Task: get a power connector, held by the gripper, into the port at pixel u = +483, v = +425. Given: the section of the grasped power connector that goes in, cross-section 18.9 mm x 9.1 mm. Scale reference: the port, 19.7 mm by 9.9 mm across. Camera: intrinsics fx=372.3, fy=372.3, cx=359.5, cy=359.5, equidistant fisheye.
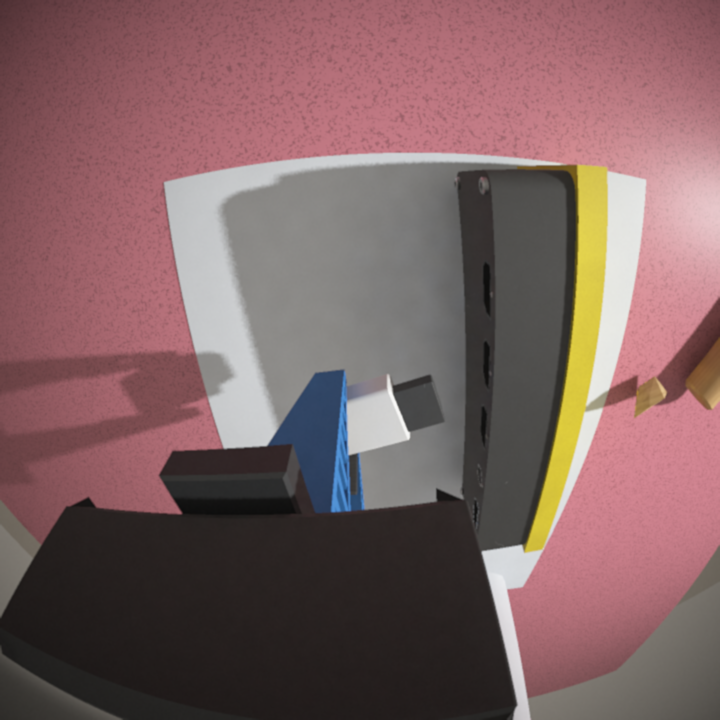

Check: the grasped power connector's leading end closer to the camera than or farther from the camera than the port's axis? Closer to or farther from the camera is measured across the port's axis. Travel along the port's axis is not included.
Closer
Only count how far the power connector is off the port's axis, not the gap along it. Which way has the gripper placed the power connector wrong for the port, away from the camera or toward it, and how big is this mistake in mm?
Toward the camera, 26.0 mm.
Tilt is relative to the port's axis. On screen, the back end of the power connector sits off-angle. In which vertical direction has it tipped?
Down
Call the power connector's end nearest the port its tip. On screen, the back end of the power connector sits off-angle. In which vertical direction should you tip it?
Up
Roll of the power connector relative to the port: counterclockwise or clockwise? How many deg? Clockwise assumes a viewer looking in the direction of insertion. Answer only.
0°
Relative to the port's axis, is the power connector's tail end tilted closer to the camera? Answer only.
No
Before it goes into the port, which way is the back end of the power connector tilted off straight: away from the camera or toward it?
The back end is tilted 9° away from the camera.
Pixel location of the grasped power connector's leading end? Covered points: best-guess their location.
[437, 395]
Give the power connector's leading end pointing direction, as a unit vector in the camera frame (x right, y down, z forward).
[0.93, -0.30, -0.22]
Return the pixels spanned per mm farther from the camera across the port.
0.5
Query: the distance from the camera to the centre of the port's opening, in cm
17.0 cm
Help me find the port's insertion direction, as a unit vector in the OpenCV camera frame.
[0.99, -0.10, -0.11]
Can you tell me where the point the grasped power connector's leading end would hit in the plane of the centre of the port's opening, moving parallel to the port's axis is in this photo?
[493, 389]
